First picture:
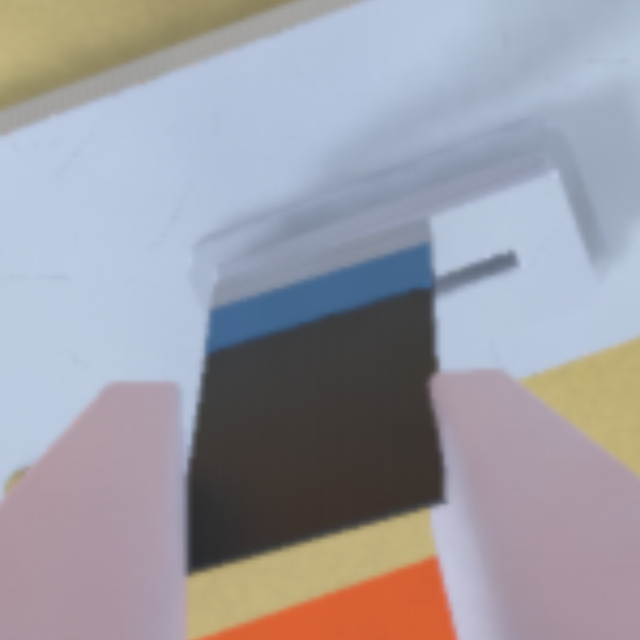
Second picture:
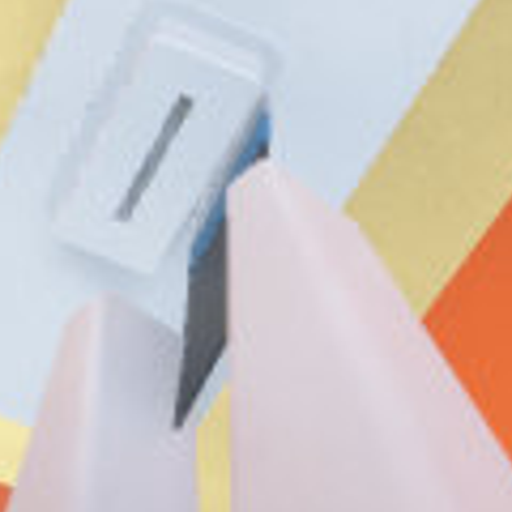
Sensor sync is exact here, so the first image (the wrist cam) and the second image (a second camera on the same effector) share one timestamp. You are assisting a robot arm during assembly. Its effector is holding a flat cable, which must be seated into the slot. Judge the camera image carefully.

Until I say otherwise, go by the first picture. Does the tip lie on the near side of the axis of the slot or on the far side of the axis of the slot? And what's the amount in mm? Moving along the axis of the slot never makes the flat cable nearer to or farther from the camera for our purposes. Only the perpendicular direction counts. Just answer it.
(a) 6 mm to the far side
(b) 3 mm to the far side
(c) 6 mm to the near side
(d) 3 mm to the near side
c
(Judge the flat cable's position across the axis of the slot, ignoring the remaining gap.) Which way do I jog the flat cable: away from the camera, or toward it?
away
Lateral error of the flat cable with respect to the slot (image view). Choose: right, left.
Left
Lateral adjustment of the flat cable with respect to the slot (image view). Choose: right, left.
Right
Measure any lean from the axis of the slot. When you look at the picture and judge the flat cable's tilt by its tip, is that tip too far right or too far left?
The tip is too far right.
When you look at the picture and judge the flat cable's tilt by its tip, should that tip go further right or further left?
The tip should go further left.
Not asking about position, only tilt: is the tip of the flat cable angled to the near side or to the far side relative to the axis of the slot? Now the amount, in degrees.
1° to the near side
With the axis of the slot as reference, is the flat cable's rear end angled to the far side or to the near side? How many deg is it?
1° to the far side
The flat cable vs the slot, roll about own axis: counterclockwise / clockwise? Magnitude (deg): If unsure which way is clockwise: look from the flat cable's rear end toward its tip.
1° counterclockwise
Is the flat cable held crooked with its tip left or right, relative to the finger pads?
Right
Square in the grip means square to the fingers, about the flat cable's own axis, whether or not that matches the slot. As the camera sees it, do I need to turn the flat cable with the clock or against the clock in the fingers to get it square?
with
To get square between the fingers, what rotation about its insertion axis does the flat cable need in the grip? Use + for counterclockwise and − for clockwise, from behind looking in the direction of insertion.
-20°
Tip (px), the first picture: (321, 254)
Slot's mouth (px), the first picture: (409, 297)
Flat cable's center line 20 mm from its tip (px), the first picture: (314, 401)
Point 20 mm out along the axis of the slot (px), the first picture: (451, 433)
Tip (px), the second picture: (231, 164)
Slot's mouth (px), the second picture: (152, 163)
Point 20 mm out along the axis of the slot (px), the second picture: (127, 285)
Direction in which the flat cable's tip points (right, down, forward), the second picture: [0.06, -0.52, 0.85]
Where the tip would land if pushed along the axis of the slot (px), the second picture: (232, 155)
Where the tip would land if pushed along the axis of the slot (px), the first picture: (319, 245)
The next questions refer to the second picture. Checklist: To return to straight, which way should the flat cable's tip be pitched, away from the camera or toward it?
The tip should be pitched 8° toward the camera.
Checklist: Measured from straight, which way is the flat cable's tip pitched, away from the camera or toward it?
The tip is pitched 8° away from the camera.
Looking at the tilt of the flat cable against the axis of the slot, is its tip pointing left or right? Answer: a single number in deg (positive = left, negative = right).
2
